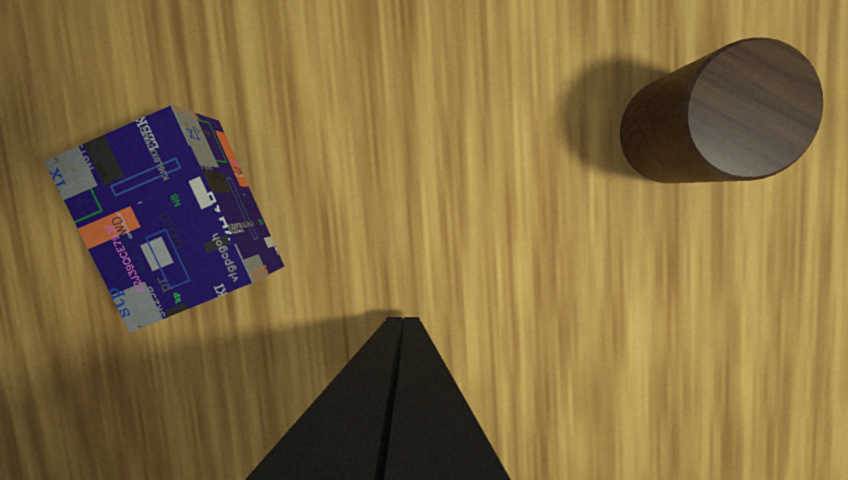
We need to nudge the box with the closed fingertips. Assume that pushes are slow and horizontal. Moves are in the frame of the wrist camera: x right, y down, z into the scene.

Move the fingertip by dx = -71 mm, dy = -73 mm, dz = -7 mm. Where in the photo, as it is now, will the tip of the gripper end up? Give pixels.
[206, 131]

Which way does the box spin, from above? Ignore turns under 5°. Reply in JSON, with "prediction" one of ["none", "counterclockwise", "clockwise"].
{"prediction": "counterclockwise"}
